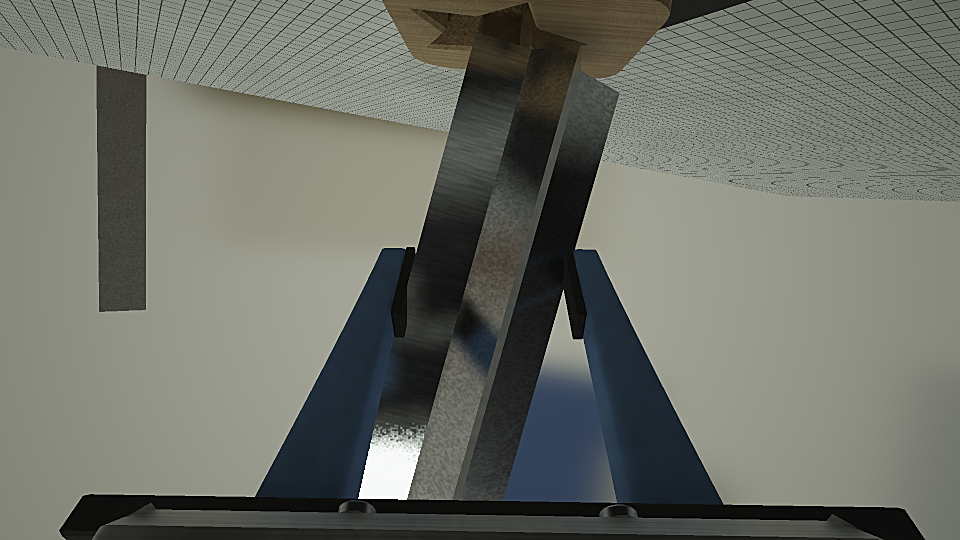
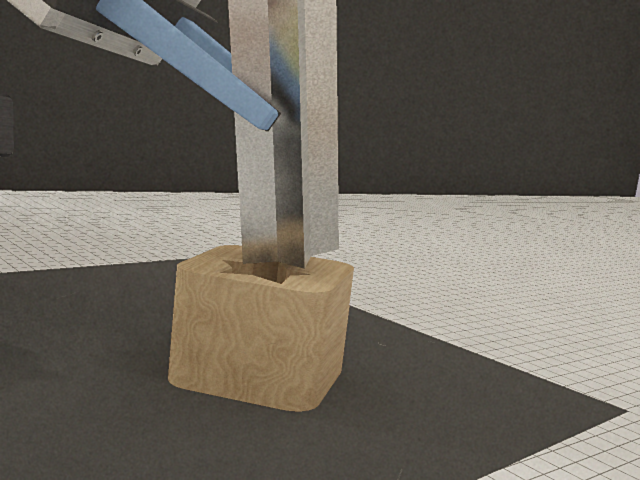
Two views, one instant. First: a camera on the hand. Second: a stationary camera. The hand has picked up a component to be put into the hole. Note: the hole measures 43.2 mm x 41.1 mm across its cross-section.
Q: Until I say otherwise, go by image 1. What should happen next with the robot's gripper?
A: Swing the component's rear end 10° to the right and 5° away from the viewer, pivoting on its tip. Shift the component 13.2 mm to the left and 5.9 mm toward the viewer. Then guide it straight in.
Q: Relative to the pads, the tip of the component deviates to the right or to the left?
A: Right
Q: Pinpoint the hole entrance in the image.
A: (494, 36)
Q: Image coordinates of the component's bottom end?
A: (540, 70)
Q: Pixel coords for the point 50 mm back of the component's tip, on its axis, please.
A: (491, 248)
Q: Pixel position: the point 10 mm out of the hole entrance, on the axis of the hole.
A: (490, 76)
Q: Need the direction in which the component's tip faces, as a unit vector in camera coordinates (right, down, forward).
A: [0.27, -0.96, -0.04]
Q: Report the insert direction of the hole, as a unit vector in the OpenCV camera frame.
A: [0.09, -0.99, -0.13]
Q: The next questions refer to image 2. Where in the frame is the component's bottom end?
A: (286, 251)
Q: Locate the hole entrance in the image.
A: (262, 268)
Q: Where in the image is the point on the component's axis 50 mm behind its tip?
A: (282, 134)
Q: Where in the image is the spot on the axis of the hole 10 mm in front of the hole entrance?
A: (265, 244)
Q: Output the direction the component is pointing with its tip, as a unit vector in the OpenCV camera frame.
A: [0.02, 0.94, 0.33]
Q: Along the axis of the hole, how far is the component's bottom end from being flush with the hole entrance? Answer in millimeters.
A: 5.9 mm
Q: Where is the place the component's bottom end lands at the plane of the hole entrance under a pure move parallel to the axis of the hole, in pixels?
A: (285, 264)
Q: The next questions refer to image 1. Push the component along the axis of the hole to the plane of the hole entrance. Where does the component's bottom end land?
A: (543, 48)
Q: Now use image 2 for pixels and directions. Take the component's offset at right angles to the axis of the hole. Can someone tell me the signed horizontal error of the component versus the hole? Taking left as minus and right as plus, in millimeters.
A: +9.1 mm
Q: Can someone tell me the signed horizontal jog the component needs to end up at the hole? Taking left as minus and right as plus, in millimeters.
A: -9.1 mm
